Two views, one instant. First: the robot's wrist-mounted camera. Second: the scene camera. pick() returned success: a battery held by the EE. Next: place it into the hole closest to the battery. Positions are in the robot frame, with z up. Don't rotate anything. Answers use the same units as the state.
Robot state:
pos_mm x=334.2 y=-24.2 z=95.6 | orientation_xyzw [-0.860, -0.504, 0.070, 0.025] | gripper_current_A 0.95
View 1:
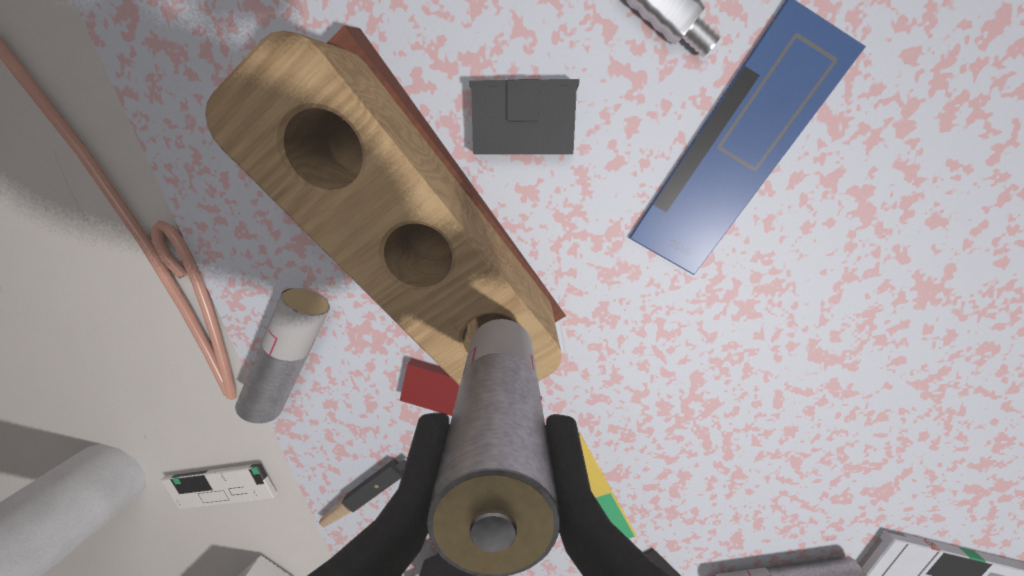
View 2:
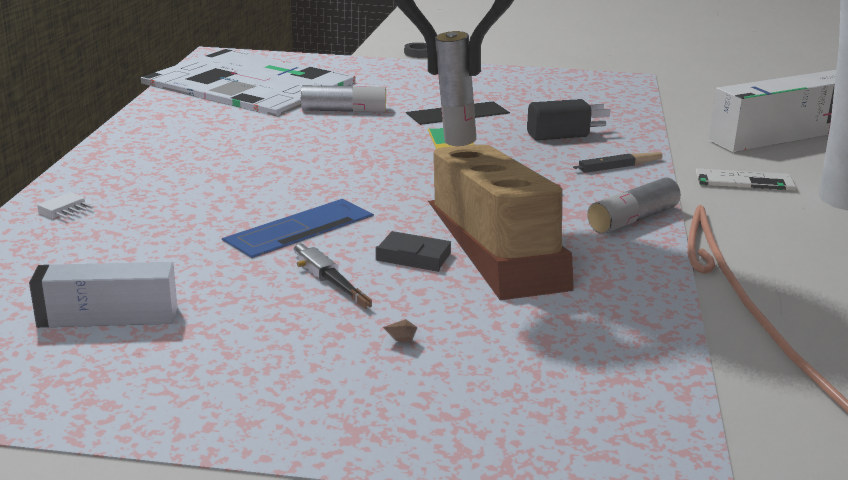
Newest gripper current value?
0.95 A
